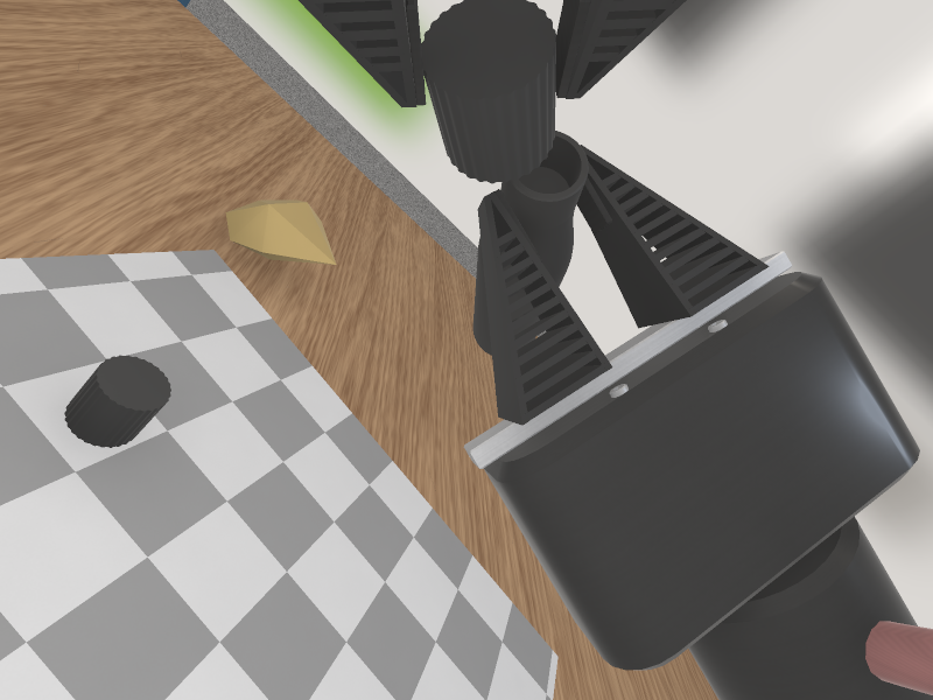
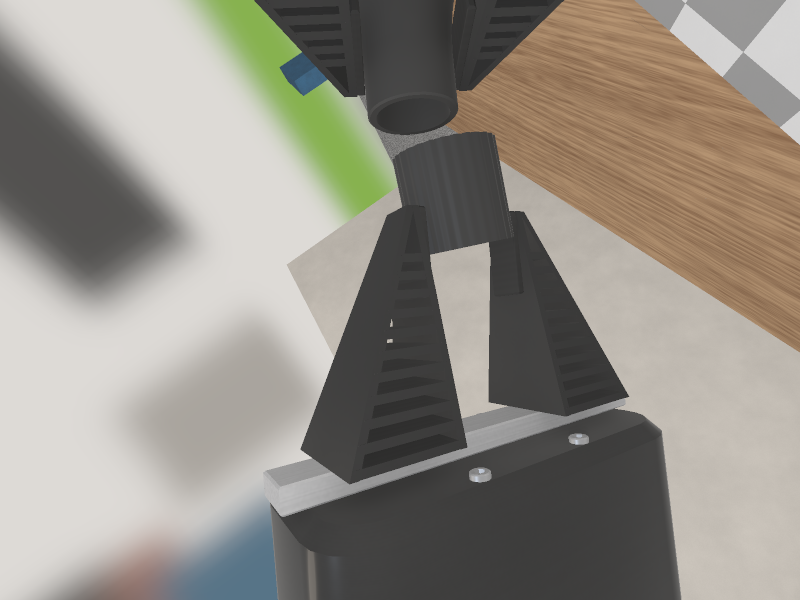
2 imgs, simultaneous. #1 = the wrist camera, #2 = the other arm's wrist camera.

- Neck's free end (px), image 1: (547, 163)
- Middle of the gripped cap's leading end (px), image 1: (499, 136)
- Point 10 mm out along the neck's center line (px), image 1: (553, 138)
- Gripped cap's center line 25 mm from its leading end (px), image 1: (488, 56)
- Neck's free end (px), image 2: (413, 116)
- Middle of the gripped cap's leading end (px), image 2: (443, 150)
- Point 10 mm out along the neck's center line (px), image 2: (417, 154)
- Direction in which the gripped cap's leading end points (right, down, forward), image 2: [-0.21, -0.97, -0.08]
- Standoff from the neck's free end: 0.51 cm
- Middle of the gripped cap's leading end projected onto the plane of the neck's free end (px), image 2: (441, 132)
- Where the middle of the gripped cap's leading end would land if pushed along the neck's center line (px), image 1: (497, 148)
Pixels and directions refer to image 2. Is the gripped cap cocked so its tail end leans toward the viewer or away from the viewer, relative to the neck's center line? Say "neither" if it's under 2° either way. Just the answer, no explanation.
Away
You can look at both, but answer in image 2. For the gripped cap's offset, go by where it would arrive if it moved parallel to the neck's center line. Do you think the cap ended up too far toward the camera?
No
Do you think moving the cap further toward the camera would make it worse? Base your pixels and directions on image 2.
No
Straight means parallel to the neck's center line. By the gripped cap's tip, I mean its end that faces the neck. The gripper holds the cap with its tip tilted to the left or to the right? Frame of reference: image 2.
The tip is tilted to the left.
